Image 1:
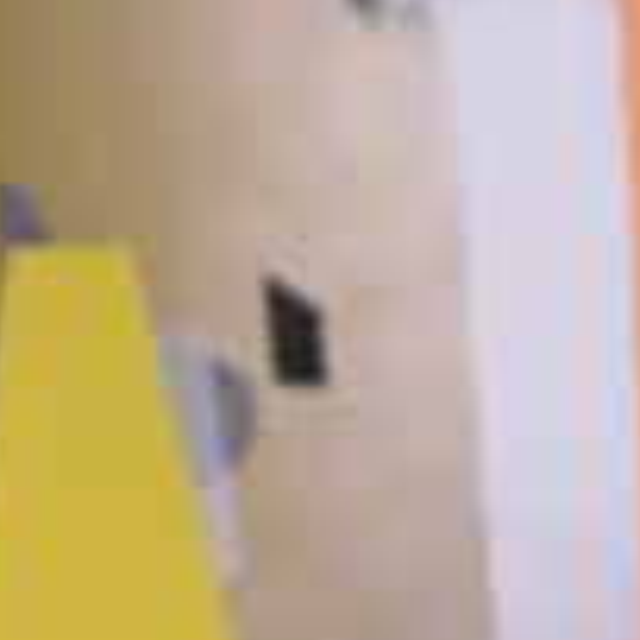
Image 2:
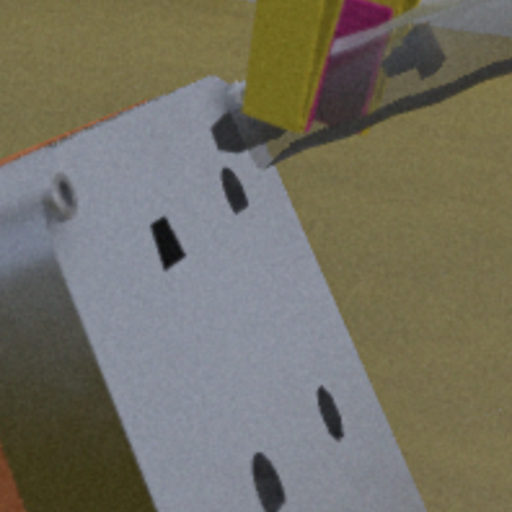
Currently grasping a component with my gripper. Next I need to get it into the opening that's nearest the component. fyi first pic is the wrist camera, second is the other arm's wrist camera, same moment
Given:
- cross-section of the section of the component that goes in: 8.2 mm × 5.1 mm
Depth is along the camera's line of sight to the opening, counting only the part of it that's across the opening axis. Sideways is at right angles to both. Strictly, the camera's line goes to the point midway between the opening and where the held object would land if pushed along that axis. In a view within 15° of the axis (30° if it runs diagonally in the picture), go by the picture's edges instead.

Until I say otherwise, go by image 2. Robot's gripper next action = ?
Turn the component 3° clockwise, as seen from its back end. Move the component 10.1 mm toward the bottom of the picture and 5.1 mm away from the viewer. Then slide it straight in.
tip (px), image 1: (241, 398)
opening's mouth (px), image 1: (295, 338)
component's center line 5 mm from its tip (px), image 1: (183, 428)
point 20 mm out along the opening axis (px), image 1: (81, 445)
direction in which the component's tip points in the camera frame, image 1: [0.79, -0.32, 0.51]
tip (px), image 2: (218, 135)
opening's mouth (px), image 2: (166, 241)
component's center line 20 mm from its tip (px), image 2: (356, 81)
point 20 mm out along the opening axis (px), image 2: (299, 192)
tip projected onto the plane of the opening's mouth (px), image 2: (124, 172)
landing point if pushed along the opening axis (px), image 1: (397, 319)
